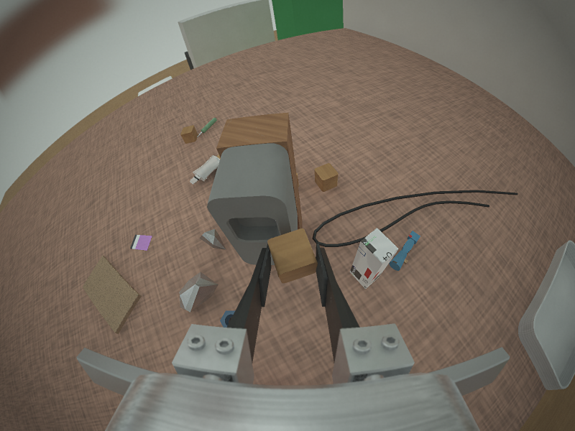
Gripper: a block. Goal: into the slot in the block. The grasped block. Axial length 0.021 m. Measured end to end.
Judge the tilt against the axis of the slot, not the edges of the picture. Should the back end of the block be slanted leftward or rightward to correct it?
It should be slanted leftward.
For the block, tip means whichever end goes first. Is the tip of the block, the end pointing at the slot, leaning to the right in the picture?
No
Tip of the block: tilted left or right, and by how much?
Left by 19.5°
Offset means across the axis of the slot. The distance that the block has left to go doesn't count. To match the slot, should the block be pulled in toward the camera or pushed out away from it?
Pushed out
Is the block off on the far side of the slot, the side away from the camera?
No
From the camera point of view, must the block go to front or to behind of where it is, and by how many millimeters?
To behind, 2 mm
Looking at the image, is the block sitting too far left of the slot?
No
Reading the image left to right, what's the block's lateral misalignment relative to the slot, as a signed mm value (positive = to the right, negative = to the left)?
+19 mm
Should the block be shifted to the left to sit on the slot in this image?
Yes
